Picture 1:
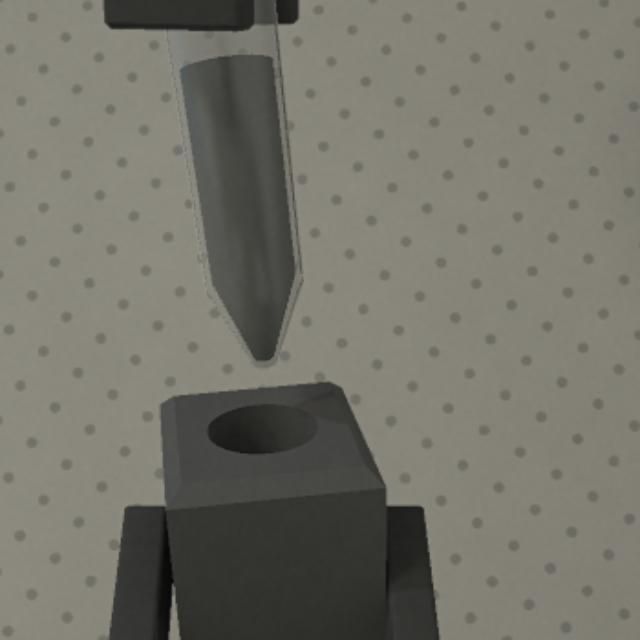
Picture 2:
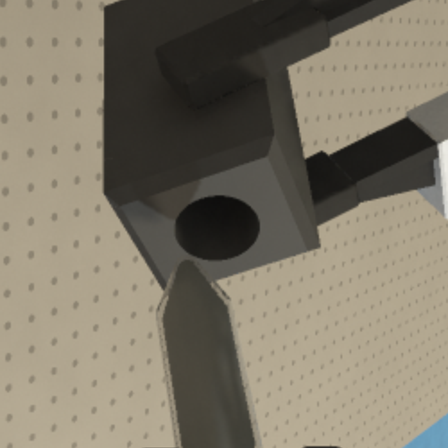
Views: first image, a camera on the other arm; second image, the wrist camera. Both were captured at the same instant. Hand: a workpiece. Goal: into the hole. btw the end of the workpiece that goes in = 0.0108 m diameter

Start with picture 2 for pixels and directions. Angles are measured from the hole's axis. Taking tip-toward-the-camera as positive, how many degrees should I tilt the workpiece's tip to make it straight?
-3 degrees

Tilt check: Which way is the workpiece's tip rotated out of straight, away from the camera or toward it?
The tip is rotated 3° toward the camera.

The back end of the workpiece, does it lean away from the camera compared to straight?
Yes

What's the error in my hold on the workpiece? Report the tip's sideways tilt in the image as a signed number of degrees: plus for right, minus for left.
-5°

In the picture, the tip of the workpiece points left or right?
left

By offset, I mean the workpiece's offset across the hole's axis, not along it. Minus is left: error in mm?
-4.9 mm

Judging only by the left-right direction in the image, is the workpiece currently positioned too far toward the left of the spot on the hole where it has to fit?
Yes
